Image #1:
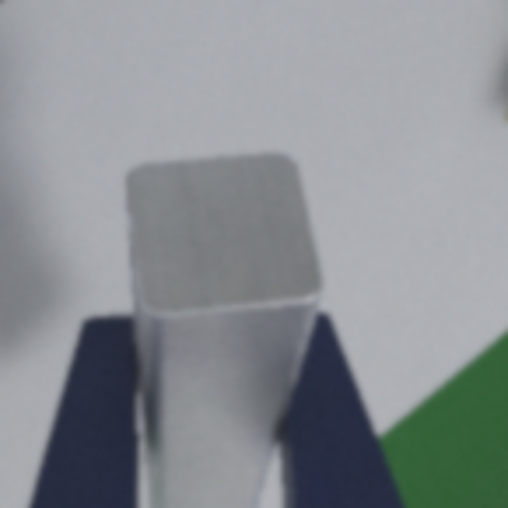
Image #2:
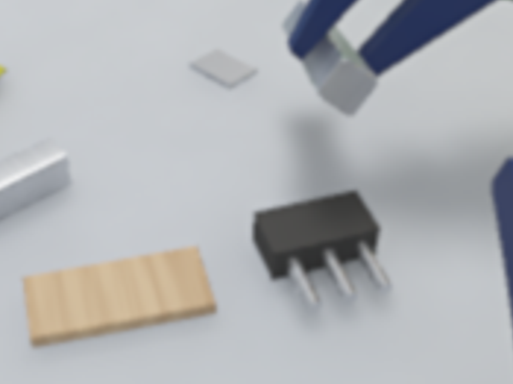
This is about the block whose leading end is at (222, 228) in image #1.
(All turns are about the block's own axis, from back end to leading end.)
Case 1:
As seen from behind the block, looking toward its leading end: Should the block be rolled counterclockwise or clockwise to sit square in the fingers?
Counterclockwise
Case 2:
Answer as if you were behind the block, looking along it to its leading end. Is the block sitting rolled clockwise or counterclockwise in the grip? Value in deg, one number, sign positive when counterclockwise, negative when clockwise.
-6
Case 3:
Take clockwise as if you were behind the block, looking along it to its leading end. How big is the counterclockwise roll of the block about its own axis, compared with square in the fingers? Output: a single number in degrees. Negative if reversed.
-6
